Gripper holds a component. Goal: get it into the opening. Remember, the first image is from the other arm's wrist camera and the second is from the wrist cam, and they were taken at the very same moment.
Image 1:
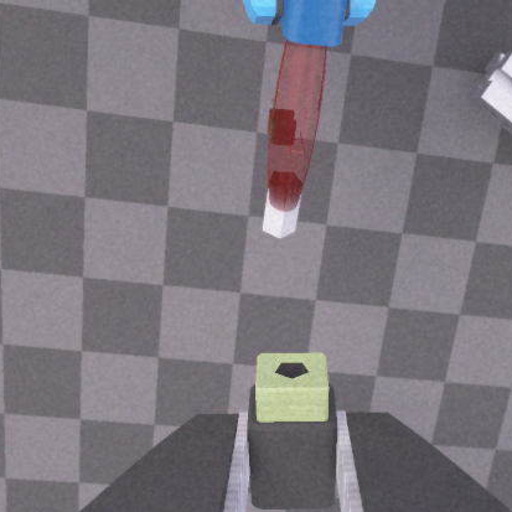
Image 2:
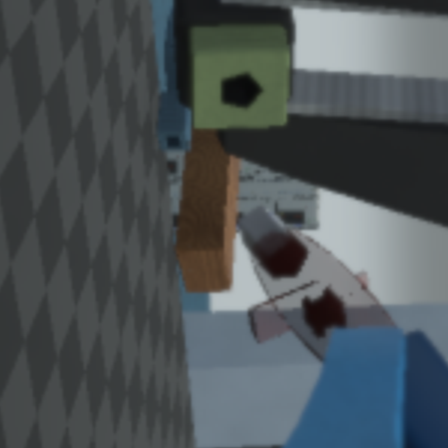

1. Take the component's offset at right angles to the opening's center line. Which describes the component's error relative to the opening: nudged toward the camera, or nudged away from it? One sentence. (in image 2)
It's nudged away from the camera.
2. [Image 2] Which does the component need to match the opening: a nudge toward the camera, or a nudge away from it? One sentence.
It needs a nudge toward the camera.
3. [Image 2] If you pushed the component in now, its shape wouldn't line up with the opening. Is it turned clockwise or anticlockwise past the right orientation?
It's turned anticlockwise past it.
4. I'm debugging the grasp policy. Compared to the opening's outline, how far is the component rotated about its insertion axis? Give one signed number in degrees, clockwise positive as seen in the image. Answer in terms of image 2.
-8°
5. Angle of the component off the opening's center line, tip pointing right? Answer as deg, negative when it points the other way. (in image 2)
-19
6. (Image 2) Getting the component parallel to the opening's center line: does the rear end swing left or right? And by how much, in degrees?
Left, 19°
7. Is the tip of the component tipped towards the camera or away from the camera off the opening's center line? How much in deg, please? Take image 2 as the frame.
Away, 6°
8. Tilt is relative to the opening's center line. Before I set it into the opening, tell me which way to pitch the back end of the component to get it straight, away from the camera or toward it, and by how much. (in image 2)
Away from the camera by 6°
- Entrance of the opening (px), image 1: [291, 369]
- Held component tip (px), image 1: [278, 228]
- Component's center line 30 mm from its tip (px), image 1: [310, 16]
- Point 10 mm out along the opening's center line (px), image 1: [291, 314]
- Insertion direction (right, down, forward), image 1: [0.01, 0.86, 0.51]
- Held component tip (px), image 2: [256, 224]
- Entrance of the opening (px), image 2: [240, 90]
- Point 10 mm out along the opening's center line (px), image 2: [246, 137]
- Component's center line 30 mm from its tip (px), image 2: [391, 380]
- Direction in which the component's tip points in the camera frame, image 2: [-0.55, -0.38, 0.74]
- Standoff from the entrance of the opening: 23.9 mm
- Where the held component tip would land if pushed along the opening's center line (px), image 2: [240, 102]
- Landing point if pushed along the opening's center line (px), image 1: [280, 369]
